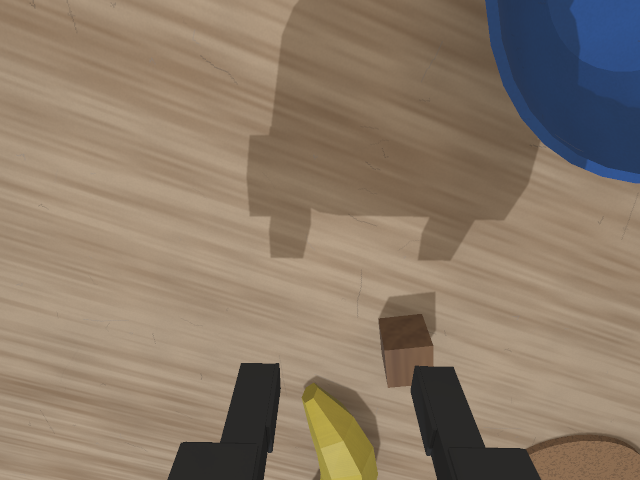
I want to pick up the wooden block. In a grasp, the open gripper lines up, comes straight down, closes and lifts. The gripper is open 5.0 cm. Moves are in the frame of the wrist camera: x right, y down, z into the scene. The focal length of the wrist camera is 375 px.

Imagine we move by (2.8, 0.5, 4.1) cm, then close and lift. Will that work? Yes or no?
Yes

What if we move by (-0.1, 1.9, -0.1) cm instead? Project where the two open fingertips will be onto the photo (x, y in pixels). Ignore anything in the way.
(277, 426) and (410, 428)

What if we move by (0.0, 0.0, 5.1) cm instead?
(291, 340) and (388, 341)

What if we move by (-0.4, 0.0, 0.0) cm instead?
(268, 375) and (400, 378)

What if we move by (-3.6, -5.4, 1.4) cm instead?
(198, 234) and (318, 236)

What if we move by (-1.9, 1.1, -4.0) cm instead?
(194, 470) and (379, 474)

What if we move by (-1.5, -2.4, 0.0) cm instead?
(241, 311) and (373, 313)

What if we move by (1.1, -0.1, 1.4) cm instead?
(311, 360) and (431, 362)
